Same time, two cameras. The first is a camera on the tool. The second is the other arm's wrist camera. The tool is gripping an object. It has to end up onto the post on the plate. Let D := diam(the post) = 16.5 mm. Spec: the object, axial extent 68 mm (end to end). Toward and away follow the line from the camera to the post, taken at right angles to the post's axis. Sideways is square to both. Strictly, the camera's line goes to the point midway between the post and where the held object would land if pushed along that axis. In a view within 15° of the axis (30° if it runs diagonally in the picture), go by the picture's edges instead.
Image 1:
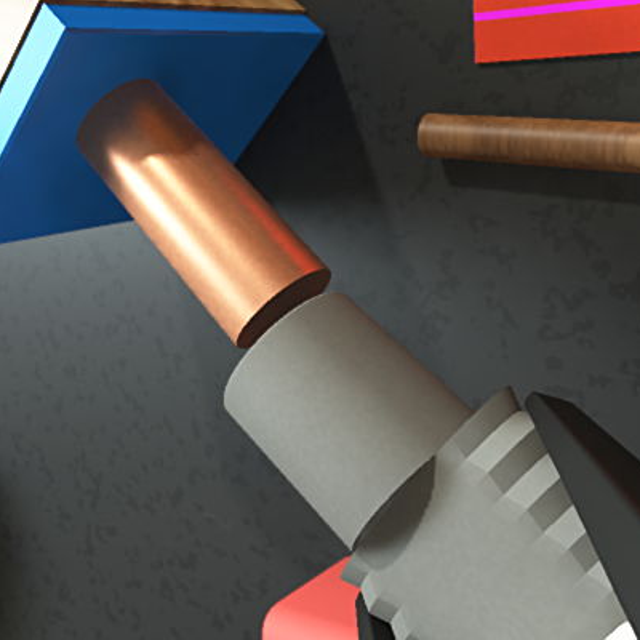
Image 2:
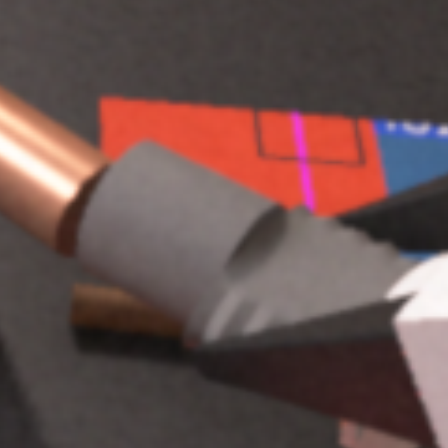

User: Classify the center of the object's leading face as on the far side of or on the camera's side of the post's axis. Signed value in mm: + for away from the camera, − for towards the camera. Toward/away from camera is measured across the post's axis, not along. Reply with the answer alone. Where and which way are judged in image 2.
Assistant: -4.1

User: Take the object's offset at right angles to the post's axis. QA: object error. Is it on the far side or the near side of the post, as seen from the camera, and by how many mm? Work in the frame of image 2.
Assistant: Near side, 4.1 mm

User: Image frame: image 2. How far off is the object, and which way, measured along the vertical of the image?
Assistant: 2.8 mm toward the top

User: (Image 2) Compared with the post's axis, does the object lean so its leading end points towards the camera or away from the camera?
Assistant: Towards

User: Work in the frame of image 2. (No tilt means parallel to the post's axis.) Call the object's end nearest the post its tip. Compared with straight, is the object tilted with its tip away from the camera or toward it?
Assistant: It's tilted with its tip toward the camera.

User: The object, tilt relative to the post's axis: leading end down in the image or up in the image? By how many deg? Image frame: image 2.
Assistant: Down, 5.8 degrees
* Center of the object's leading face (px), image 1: (285, 352)
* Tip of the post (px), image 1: (284, 309)
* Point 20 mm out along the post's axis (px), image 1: (388, 430)
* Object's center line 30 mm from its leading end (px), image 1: (473, 542)
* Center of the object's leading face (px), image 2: (118, 206)
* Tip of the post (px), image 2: (91, 211)
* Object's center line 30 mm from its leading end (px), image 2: (293, 296)
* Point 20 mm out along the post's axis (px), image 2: (192, 278)
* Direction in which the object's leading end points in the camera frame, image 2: [-0.80, -0.46, 0.39]
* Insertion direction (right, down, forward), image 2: [-0.72, -0.54, 0.44]
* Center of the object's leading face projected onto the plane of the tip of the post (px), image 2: (91, 188)
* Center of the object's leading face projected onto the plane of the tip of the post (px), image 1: (259, 320)

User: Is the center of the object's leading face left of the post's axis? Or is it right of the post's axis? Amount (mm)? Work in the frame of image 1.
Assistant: Left, 3.6 mm
